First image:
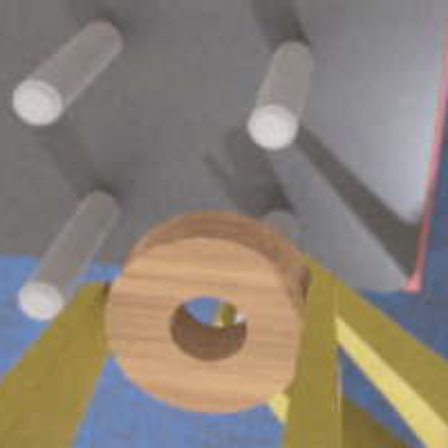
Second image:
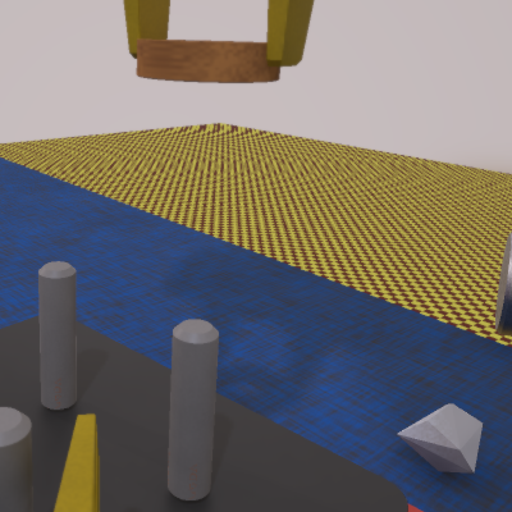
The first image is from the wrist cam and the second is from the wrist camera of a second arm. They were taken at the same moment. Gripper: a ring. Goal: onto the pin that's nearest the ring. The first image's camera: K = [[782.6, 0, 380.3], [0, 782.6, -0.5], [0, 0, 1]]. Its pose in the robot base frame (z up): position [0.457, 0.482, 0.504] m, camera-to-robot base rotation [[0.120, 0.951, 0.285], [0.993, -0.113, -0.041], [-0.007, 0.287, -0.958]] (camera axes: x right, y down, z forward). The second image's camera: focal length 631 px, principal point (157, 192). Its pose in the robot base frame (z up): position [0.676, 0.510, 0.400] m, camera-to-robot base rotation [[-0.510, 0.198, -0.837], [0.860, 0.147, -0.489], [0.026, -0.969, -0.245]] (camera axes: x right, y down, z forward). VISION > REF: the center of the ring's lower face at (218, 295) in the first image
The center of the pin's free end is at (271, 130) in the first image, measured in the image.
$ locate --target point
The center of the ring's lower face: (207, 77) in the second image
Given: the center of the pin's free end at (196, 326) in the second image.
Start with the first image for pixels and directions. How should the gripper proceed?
It's lined up and straight, so push it straight on.
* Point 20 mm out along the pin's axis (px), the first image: (259, 169)
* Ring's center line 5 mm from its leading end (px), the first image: (212, 315)
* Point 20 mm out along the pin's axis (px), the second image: (199, 253)
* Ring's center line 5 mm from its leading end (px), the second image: (208, 55)
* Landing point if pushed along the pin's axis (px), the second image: (196, 325)
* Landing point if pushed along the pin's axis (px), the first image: (271, 129)
